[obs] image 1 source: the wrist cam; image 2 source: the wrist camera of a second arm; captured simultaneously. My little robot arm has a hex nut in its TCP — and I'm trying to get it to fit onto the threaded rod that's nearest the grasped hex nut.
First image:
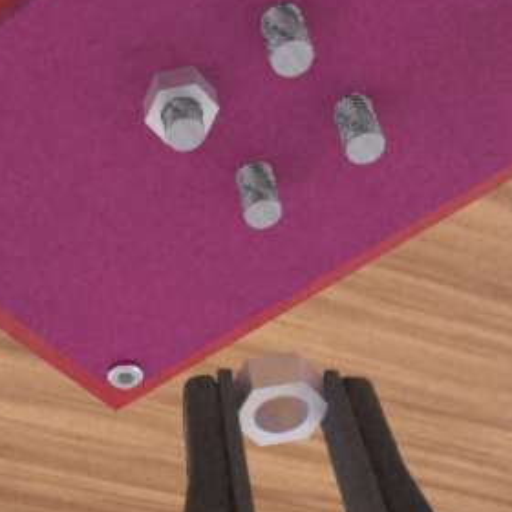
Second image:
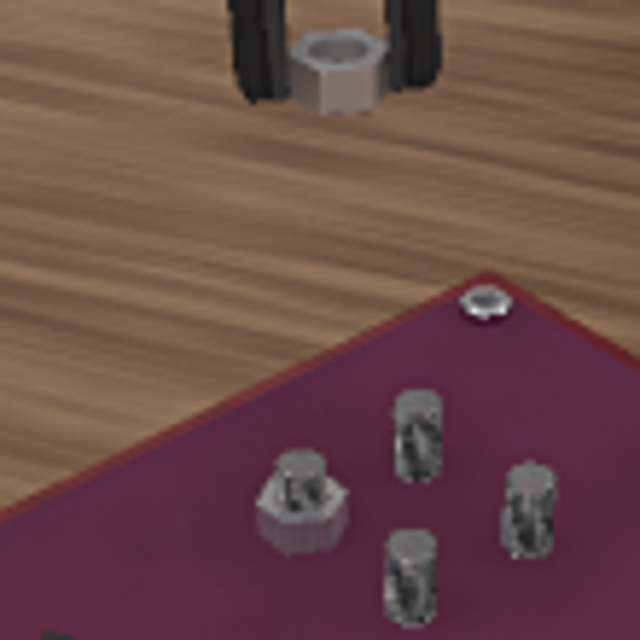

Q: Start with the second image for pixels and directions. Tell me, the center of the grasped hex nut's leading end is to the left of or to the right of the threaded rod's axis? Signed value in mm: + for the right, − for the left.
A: 5.5

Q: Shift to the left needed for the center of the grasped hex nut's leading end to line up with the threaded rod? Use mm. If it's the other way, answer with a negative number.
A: 5.5

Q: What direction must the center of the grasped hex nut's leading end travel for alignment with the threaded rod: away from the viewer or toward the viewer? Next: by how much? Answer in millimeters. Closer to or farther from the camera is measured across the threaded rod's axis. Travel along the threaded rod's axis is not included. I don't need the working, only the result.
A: 0.0 mm
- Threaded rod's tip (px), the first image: [185, 135]
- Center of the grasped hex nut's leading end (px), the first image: [273, 382]
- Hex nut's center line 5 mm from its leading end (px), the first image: [281, 414]
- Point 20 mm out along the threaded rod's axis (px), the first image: [200, 225]
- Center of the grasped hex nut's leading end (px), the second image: [339, 95]
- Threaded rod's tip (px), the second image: [300, 463]
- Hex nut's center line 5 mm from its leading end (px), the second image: [339, 50]
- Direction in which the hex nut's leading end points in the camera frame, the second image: [0.04, 0.77, 0.64]
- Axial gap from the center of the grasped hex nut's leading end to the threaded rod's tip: 48.1 mm
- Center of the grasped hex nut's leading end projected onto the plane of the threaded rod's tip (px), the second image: [346, 461]
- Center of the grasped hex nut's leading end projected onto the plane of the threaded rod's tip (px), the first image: [222, 133]
